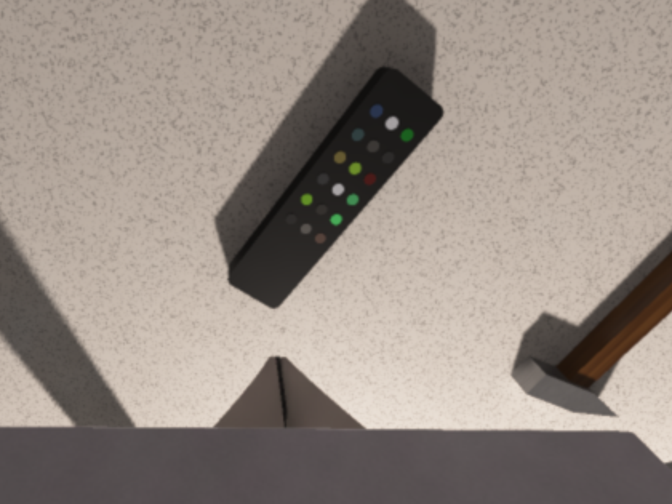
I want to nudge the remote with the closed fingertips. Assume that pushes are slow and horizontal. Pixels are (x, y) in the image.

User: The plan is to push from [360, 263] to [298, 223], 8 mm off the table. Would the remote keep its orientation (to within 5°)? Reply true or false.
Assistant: false
